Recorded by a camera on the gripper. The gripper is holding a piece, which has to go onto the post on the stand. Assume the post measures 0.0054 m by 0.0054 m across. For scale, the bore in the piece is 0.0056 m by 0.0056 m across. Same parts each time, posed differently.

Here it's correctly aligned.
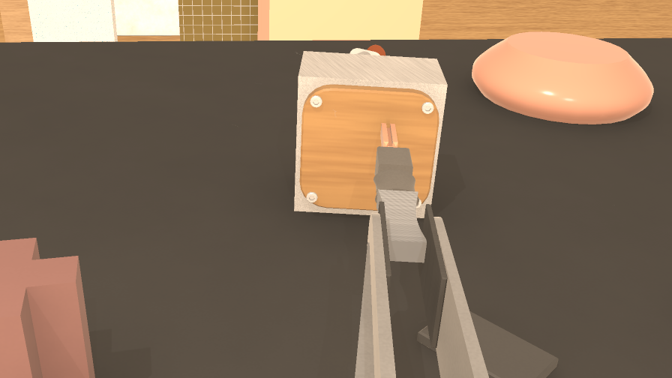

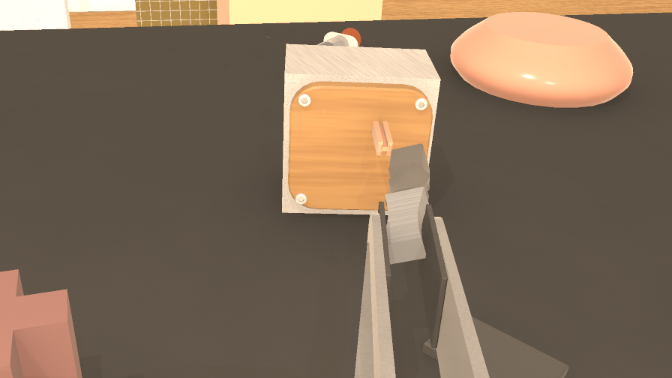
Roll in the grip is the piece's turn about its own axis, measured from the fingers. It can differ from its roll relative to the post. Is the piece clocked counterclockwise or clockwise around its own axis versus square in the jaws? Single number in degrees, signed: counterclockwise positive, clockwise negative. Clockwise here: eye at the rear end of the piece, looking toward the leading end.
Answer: 20

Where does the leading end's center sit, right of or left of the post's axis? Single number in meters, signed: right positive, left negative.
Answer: 0.0078

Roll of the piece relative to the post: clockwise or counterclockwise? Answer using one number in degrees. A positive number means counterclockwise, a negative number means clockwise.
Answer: 20

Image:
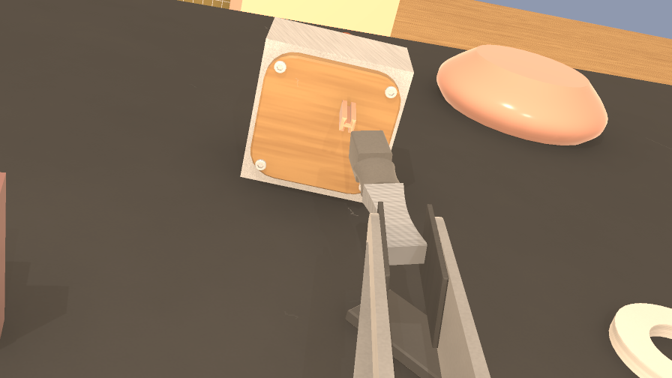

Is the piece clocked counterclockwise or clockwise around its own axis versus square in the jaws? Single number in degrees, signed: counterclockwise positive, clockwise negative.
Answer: -1

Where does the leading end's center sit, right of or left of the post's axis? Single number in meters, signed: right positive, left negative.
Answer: 0.0064

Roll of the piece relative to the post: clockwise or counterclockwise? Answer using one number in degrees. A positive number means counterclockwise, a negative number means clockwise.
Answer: 10

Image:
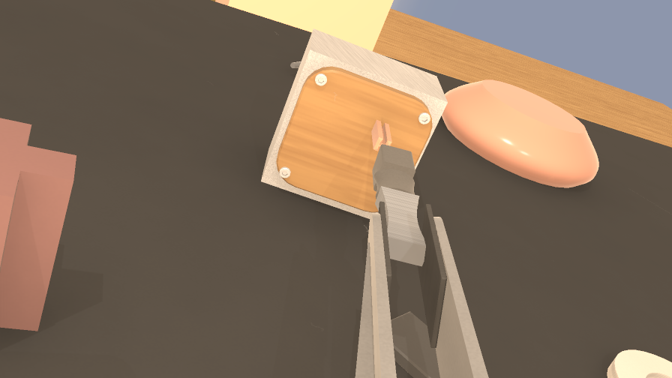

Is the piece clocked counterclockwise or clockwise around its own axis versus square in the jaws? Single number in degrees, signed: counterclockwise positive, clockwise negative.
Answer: -12

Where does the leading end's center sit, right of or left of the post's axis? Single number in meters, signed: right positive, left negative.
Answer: 0.0025

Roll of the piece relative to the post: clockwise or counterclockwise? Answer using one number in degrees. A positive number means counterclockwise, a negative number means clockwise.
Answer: 5

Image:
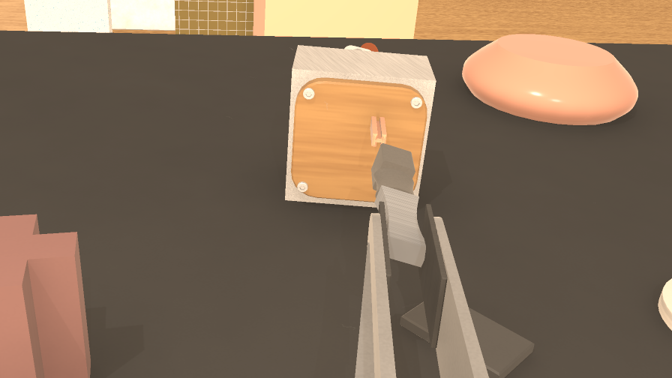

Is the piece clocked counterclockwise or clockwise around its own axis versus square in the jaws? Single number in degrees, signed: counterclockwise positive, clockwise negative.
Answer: -15

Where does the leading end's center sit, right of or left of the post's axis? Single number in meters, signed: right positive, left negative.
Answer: 0.0036

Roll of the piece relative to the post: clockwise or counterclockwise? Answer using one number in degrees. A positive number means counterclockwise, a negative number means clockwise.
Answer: -14

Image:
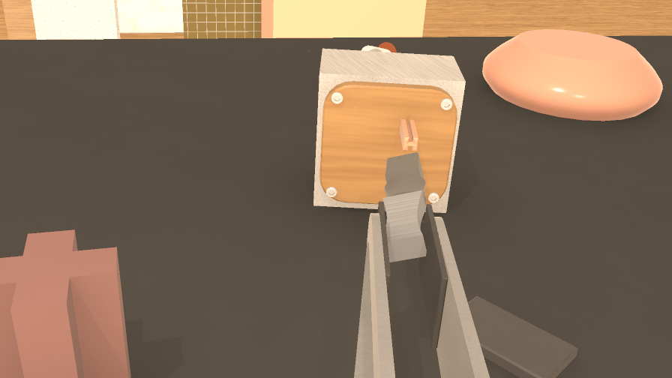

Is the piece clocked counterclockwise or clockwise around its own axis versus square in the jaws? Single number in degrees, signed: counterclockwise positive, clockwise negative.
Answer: 18

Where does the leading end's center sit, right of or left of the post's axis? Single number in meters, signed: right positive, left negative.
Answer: -0.0035

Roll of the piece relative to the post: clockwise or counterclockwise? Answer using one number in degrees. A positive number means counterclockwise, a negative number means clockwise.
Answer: 18
